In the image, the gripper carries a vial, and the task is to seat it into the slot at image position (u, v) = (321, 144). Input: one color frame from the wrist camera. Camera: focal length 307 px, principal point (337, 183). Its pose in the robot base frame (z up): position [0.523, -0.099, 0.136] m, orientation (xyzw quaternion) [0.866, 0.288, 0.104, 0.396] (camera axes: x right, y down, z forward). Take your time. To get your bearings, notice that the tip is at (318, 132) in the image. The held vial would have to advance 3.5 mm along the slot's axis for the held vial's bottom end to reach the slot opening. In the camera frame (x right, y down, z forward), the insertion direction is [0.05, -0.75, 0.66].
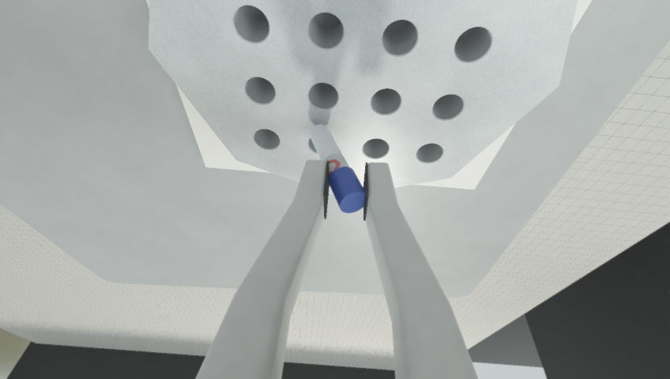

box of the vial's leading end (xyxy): [310, 124, 327, 139]
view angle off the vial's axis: 37.9 deg
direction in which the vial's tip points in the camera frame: [-0.32, -0.67, 0.67]
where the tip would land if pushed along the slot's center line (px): (319, 126)
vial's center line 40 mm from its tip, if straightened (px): (308, 206)

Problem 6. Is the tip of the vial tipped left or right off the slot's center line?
left

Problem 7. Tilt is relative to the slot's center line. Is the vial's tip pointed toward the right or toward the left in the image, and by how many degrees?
Toward the left, 20.6°

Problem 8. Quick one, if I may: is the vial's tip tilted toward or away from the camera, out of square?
Away

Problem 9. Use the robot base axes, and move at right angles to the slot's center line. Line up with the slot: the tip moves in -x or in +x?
+x

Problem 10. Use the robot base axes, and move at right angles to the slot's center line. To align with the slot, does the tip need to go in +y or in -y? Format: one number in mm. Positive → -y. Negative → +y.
7.9

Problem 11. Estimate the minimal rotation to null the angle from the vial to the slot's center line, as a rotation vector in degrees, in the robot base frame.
[15, -16, 0]

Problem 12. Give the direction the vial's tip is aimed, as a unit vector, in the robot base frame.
[-0.27, -0.25, -0.93]

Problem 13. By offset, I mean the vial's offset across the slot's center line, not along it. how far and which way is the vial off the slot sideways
1.8 mm left

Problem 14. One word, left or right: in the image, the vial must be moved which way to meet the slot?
right

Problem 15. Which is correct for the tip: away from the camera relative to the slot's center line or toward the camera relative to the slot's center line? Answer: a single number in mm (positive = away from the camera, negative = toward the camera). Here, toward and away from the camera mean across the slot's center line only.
-9.9

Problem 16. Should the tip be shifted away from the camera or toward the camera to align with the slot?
away
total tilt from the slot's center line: 21.6 deg
